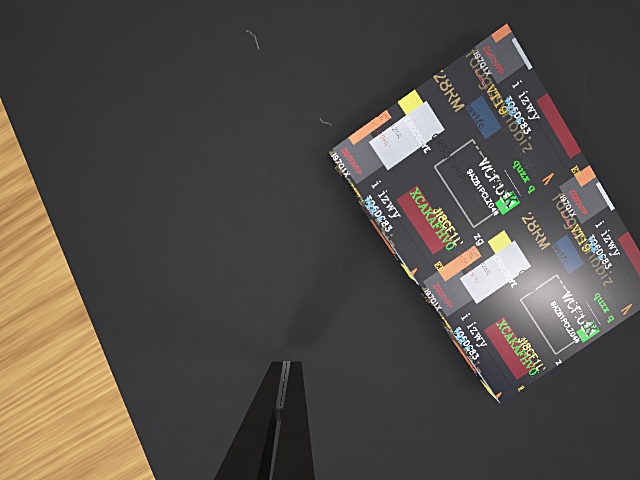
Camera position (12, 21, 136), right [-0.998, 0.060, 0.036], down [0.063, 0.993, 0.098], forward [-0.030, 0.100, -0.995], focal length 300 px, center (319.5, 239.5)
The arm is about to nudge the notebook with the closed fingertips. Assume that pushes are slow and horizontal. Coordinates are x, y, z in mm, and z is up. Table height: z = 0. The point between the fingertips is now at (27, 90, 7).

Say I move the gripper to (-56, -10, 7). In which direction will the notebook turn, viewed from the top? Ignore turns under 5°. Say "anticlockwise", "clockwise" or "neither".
clockwise

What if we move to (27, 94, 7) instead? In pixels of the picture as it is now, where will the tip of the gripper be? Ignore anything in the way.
(287, 375)

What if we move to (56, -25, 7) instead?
(194, 102)
